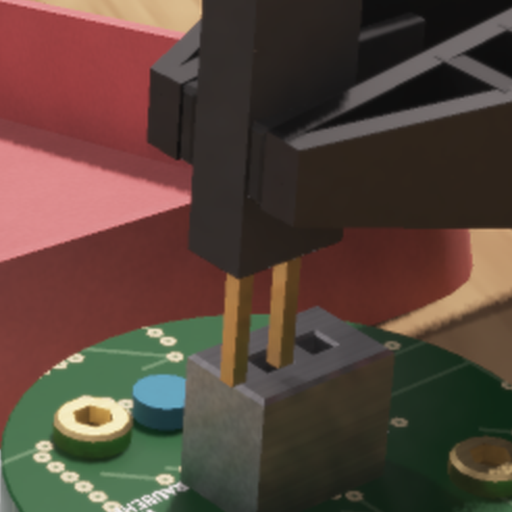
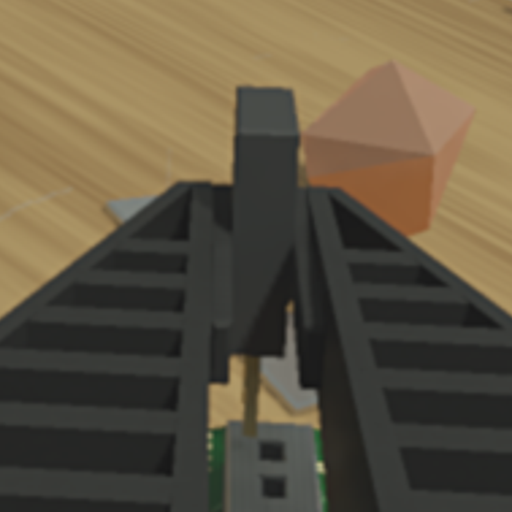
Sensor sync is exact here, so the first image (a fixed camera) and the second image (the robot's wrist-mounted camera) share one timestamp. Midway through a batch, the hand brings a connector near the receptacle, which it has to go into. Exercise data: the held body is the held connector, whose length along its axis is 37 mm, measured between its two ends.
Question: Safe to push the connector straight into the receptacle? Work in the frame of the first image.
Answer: Not yet. Move the connector 3 mm right and 6 mm farther from the camera. Then push it straight in.
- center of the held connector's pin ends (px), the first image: [256, 371]
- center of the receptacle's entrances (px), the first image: [291, 351]
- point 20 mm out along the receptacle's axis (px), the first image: [308, 136]
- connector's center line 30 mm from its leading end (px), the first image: [280, 37]
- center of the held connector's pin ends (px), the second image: [248, 415]
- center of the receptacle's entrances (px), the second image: [272, 468]
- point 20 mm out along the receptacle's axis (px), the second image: [283, 302]
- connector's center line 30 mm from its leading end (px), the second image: [263, 169]
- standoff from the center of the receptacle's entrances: 1 mm
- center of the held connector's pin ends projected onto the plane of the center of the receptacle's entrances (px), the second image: [248, 425]
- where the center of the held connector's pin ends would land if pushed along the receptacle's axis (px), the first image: [255, 385]

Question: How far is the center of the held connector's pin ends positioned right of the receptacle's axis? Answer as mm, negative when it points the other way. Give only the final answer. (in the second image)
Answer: -3

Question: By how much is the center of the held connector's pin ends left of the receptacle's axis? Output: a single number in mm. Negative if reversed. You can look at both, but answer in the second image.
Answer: +3
